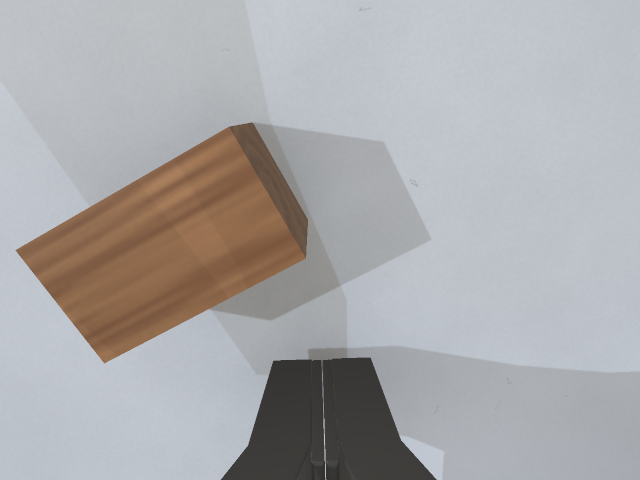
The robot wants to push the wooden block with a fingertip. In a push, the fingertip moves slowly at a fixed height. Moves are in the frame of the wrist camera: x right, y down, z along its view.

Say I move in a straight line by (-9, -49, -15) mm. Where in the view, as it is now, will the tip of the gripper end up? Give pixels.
(280, 184)

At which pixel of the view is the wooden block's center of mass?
(184, 232)

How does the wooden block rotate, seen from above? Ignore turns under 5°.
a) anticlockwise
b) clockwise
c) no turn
a

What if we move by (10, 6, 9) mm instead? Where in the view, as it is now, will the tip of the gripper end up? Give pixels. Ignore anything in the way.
(363, 405)
